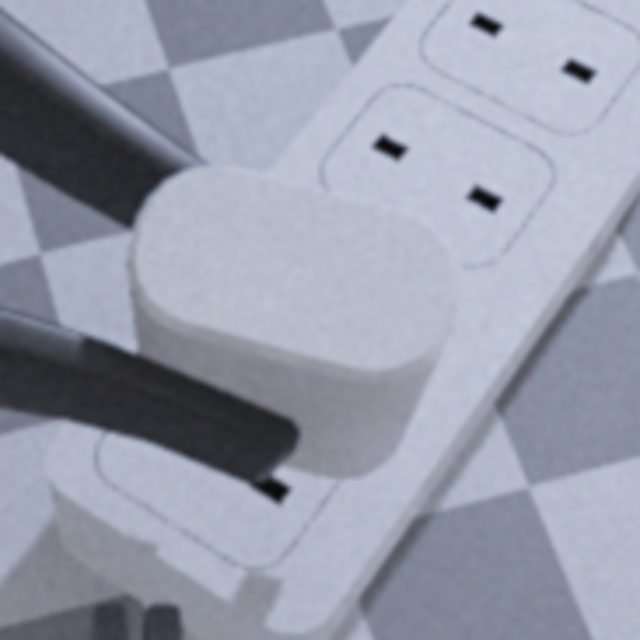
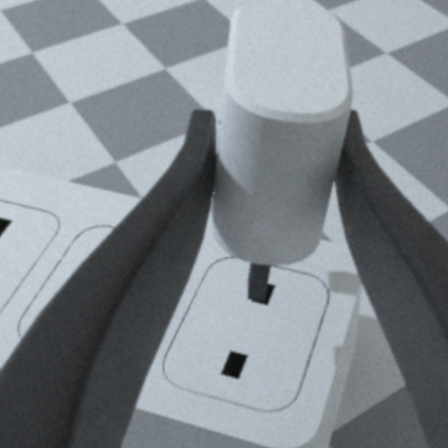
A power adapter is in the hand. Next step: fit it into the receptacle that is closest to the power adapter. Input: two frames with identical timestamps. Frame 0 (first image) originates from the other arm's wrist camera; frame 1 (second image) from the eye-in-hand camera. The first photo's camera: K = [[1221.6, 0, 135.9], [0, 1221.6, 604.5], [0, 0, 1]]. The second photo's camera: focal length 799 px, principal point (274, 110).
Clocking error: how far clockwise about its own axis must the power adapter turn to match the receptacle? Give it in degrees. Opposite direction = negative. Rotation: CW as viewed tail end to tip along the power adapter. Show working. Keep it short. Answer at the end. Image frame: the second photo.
Across its tip, its midline runs from (248, 253) to (265, 255)
Matched to the receptacle, that would run from (248, 251) to (264, 256)
So it's rolled about 17° counterclockwise
=> 17

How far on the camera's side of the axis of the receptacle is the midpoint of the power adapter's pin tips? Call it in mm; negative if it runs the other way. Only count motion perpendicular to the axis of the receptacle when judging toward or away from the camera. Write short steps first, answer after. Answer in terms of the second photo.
The second photo: tip at (256, 254), receptacle at (249, 327)
The first photo: tip at (268, 434), receptacle at (221, 456)
Let g be the gap along the axis, d the offset away from the second photo's camera, and s the offset to the right in the second photo
s ≈ 2.2 mm
In the second photo it looks 16.8 mm out along the axis: 0.6 g + 0.8 d - 0.01 s = 16.8
In the first photo it looks 7.7 mm across the axis (right is positive): 0.99 d - 0.17 s = 7.7
Solving: g = 17.2 mm, d = 8.2 mm
=> -8.2

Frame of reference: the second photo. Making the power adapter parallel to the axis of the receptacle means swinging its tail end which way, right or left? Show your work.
Tip at (256, 254)
50 mm back along its center line: (284, 86)
If it were straight, that would be at (253, 86)
The difference has a component of 30.8 px right
At about 4.97 px/mm, that's 30.8 / 4.97 = 6.2 mm
Its tail end leans asin(6.2 / 50) = 7° that way, so its tip points left
=> left

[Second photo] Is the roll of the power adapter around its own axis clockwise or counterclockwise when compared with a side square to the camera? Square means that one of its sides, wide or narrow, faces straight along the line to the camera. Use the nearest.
counterclockwise
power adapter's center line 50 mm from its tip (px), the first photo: (288, 299)
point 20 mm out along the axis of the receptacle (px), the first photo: (226, 404)
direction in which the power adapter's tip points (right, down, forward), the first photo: [0.05, 0.22, 0.98]
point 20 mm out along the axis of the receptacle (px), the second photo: (247, 273)
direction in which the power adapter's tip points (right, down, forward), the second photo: [-0.12, 0.79, 0.61]
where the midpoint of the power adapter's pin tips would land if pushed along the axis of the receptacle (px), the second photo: (257, 300)
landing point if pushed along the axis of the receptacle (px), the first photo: (261, 477)
